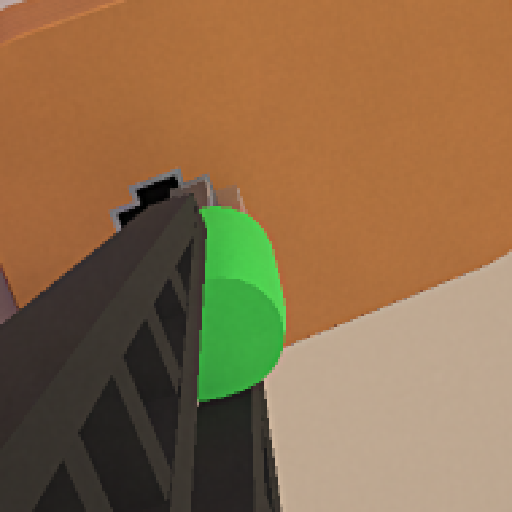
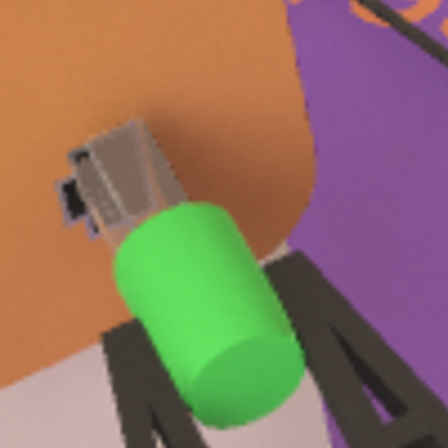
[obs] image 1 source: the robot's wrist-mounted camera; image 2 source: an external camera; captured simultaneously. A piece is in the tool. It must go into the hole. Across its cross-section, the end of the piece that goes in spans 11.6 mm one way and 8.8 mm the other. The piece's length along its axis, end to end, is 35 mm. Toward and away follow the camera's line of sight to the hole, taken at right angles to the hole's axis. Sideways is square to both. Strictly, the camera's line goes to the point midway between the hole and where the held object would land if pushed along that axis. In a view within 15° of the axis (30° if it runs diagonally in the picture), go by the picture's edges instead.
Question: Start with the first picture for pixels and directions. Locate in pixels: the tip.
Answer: (202, 220)

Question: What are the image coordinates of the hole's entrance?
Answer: (168, 220)

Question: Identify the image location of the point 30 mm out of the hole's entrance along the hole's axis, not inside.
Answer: (226, 323)

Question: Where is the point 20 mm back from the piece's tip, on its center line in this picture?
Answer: (207, 281)

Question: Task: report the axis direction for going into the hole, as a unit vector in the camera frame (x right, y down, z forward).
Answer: [-0.26, -0.31, 0.91]

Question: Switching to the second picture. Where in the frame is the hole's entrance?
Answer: (112, 181)

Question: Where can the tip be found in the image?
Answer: (119, 157)

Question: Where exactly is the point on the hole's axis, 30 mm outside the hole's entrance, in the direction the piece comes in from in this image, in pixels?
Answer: (236, 327)

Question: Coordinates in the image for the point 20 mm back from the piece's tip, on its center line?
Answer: (191, 283)

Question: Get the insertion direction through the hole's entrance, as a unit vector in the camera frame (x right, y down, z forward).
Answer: [-0.58, -0.51, 0.63]

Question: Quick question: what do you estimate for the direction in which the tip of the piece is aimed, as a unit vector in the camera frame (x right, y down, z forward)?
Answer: [-0.50, -0.68, 0.54]

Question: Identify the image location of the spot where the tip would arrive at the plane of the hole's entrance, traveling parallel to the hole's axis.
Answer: (114, 151)

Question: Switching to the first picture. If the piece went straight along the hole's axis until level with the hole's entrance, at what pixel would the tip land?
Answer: (199, 216)

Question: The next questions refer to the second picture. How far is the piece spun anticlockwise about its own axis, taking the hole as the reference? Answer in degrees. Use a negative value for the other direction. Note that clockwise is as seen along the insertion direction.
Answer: 2

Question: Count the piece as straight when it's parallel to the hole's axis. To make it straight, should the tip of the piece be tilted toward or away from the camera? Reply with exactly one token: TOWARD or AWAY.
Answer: AWAY

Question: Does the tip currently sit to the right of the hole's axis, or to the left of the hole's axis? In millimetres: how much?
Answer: 2.3 mm right

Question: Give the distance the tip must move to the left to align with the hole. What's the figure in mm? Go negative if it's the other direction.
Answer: 2.3

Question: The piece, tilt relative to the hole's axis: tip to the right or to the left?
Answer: right

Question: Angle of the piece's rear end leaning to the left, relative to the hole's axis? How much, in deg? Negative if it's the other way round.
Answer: 9

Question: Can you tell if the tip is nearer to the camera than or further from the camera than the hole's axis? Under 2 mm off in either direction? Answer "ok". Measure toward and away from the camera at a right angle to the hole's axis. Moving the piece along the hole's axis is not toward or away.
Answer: nearer

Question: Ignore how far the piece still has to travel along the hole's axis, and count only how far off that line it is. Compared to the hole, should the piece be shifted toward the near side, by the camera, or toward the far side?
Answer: Toward the far side, 3.4 mm.
